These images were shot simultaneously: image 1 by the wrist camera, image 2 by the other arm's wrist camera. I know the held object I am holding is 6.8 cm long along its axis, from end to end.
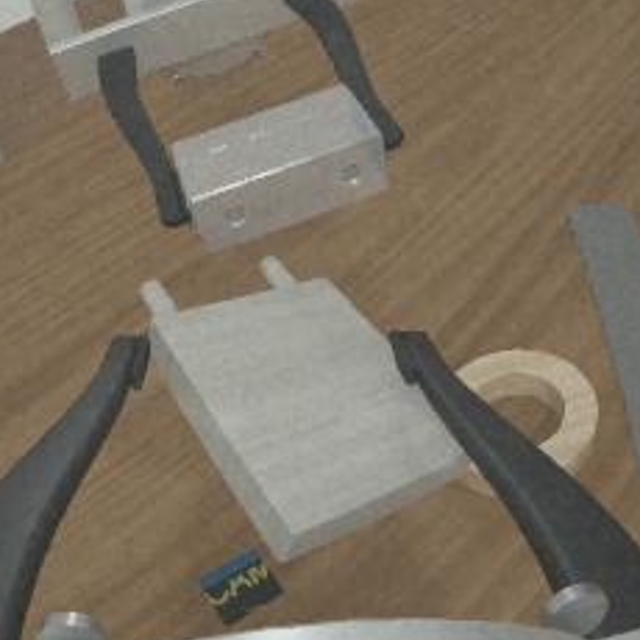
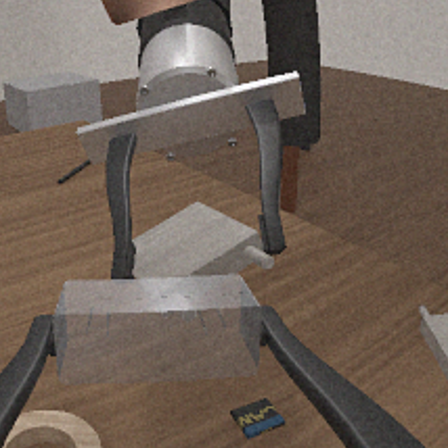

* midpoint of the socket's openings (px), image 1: (293, 195)
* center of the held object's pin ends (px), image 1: (210, 274)
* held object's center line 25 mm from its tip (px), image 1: (265, 345)
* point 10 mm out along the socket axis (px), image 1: (306, 222)
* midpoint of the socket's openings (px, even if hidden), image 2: (153, 309)
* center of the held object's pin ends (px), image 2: (230, 289)
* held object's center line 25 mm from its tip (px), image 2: (199, 265)
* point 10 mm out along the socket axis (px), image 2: (152, 296)
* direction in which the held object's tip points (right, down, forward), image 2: [0.26, 0.16, -0.95]
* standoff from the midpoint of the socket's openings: 14.8 mm
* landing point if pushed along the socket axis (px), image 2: (240, 307)
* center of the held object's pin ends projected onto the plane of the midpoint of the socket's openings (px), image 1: (197, 232)
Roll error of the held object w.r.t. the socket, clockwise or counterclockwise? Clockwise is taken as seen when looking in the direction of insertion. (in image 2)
clockwise
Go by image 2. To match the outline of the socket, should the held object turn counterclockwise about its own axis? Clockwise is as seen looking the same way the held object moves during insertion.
yes
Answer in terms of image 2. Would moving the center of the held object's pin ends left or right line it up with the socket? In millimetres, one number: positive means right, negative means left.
-23.7
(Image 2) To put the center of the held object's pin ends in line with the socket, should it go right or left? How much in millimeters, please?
23.7 mm left
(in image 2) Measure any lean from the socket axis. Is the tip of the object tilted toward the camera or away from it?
away
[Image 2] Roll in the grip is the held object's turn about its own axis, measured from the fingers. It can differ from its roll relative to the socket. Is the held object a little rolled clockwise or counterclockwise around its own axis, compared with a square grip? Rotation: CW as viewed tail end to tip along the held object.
clockwise
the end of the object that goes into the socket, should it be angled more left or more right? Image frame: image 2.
left
